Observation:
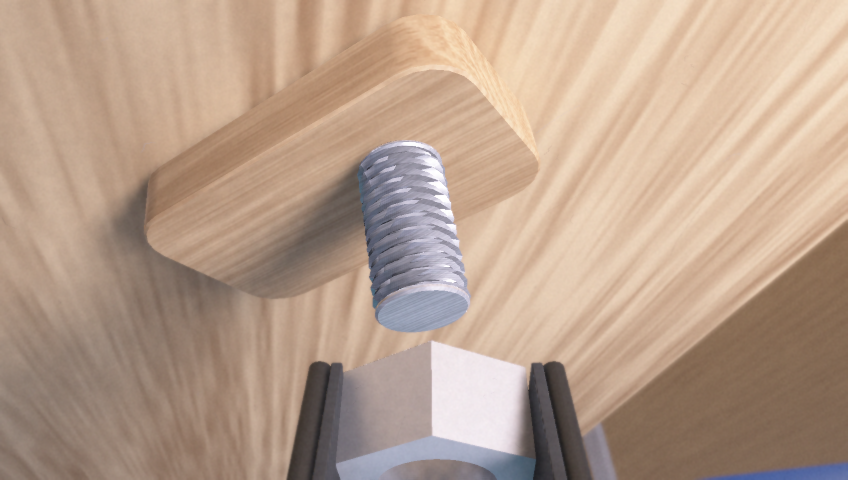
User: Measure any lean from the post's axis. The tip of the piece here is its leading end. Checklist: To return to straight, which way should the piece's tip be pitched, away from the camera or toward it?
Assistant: The tip should be pitched 10° toward the camera.
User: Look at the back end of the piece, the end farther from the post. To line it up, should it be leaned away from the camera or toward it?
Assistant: Away
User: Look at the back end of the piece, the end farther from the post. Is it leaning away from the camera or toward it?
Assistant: Toward it
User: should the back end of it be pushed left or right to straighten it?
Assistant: right
